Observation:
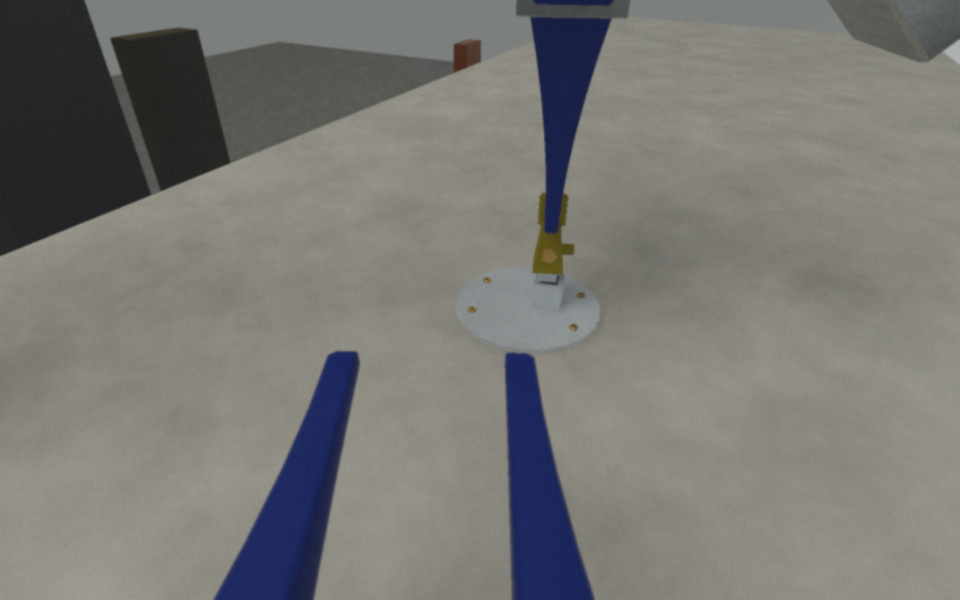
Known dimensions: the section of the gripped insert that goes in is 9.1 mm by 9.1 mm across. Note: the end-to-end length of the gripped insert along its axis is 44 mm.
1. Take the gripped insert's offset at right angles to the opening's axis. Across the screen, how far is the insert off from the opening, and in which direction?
1.4 mm to the left
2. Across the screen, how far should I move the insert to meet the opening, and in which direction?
1.4 mm to the right
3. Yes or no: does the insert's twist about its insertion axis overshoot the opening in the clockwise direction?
No
